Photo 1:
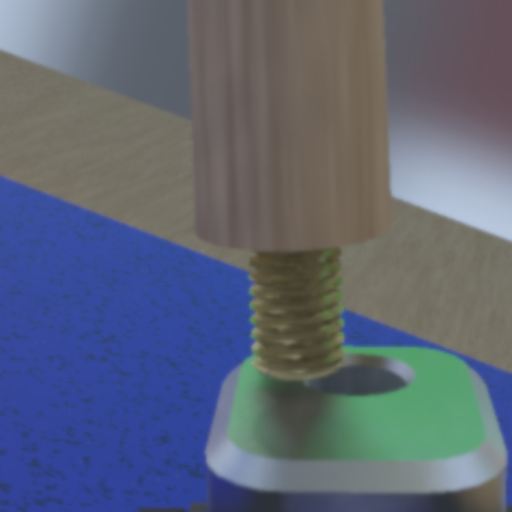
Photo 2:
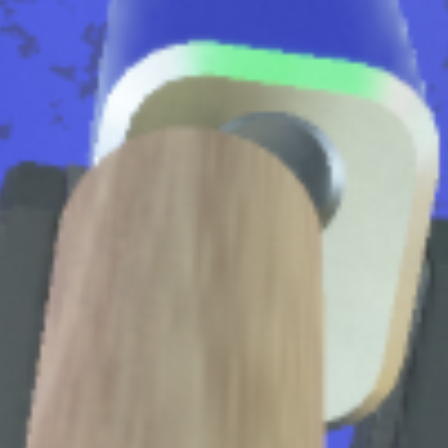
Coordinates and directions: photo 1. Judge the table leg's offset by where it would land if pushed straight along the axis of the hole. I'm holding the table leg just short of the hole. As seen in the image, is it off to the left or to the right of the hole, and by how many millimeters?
To the left, 6.1 mm
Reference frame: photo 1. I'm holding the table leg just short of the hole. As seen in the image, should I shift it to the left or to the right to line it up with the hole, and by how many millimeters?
To the right, 6.1 mm
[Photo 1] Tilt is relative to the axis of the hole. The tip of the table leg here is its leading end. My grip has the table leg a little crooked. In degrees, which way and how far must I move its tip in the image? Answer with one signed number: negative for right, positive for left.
2°
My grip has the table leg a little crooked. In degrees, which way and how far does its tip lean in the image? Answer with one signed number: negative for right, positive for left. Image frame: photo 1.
-2°
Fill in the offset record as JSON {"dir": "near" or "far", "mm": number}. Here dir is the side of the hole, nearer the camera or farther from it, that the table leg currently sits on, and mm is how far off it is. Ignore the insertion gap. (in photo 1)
{"dir": "near", "mm": 0.6}
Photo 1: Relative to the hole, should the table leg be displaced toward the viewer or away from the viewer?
Away from the viewer
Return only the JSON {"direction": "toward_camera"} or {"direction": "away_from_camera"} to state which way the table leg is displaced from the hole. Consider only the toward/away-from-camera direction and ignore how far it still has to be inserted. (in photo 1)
{"direction": "toward_camera"}
